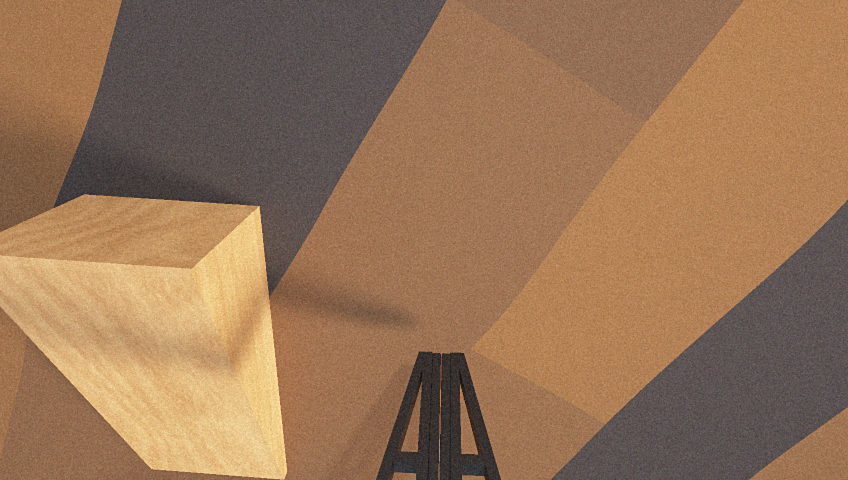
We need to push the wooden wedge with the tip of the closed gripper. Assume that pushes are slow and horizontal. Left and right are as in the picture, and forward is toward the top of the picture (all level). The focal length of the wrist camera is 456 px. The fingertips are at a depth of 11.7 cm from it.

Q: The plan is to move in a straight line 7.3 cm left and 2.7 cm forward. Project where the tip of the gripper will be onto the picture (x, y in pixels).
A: (136, 256)

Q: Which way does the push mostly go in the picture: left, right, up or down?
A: left

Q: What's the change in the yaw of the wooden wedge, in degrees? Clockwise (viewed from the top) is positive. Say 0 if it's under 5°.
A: -36
